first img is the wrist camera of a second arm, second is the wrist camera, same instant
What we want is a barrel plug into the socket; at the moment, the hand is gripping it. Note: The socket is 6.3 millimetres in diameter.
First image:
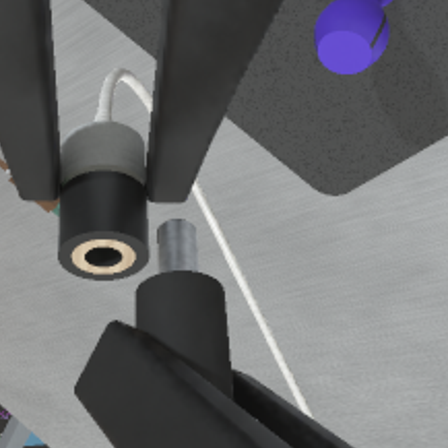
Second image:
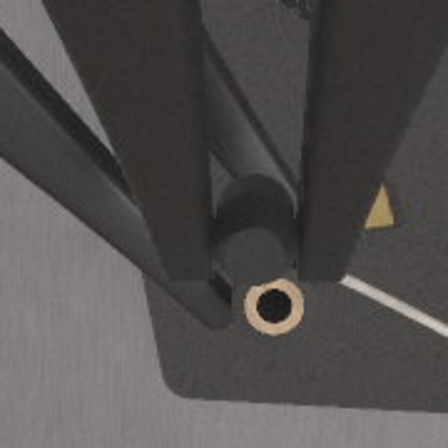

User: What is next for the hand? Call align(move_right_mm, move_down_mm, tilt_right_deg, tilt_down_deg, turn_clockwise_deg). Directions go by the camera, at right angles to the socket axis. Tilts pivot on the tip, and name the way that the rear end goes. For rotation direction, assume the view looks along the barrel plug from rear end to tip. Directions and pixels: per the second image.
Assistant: align(3.4, 20.5, 1, 0, 0)
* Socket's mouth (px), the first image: [103, 257]
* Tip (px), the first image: [176, 226]
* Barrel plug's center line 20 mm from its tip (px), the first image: [182, 356]
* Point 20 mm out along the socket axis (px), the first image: [103, 371]
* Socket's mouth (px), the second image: [274, 306]
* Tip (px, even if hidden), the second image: [255, 197]
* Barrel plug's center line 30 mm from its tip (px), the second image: [254, 242]
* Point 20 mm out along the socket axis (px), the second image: [278, 344]
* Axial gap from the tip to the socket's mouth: 6.5 mm
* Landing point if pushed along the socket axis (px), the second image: [254, 190]
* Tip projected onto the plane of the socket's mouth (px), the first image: [174, 189]
